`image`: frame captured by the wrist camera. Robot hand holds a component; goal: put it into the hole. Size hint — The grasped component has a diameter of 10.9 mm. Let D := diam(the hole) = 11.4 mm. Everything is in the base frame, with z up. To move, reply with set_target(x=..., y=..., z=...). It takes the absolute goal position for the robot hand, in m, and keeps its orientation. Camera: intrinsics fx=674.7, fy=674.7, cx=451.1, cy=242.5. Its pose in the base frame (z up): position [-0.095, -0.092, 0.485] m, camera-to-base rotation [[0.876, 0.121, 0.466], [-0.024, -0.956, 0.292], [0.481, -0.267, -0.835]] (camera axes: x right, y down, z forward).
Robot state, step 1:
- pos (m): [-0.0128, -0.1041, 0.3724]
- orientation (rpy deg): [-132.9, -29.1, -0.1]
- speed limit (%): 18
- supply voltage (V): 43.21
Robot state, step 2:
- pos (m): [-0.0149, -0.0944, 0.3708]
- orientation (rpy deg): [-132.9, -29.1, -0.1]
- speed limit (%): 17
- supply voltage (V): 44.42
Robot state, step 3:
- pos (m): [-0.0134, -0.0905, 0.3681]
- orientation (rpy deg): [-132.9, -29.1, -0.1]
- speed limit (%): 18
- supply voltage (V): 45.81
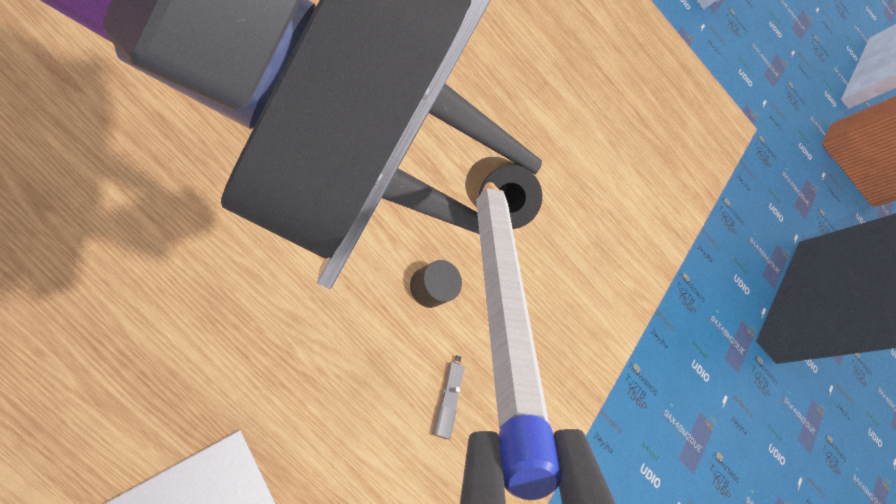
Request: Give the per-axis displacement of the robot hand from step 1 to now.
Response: [-0.0006, 0.0136, -0.0043]

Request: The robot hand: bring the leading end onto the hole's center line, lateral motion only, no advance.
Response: set_target(x=-0.0034, y=-0.0962, z=0.3688)
